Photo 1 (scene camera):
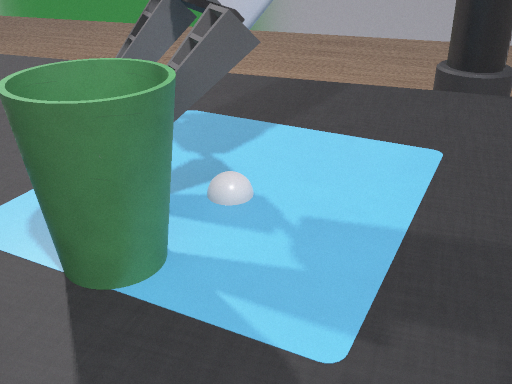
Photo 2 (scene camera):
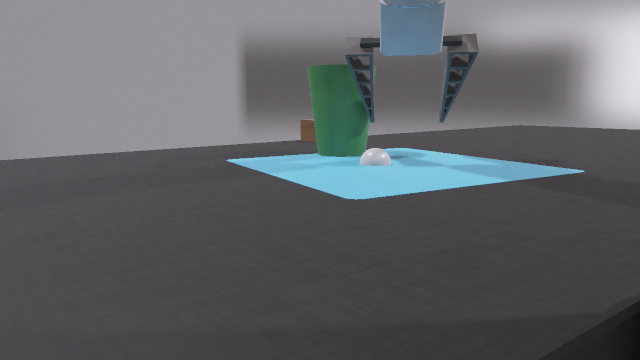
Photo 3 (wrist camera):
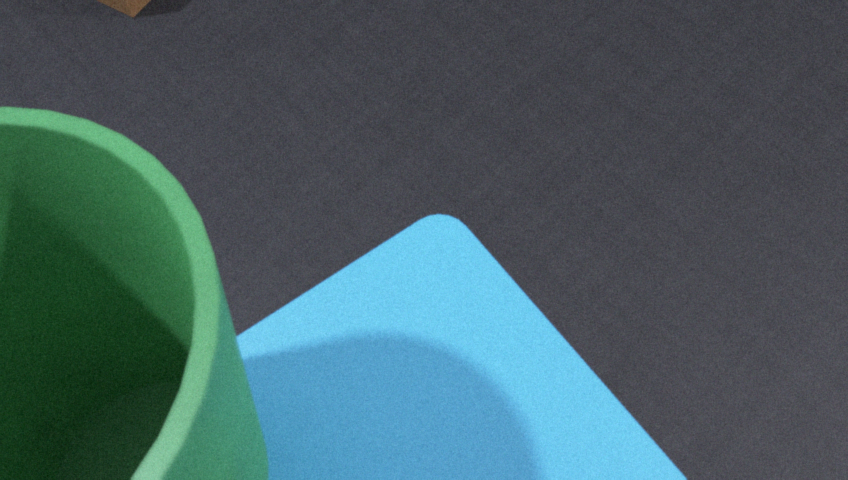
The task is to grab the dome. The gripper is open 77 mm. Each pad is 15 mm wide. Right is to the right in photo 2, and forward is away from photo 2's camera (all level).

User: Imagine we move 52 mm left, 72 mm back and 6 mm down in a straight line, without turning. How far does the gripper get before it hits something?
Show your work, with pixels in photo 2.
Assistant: Path of the gripper's tip: (406, 117) to (369, 126)
Height above the table: 46 mm to 40 mm
Nothing is in the way.
Answer: All the way
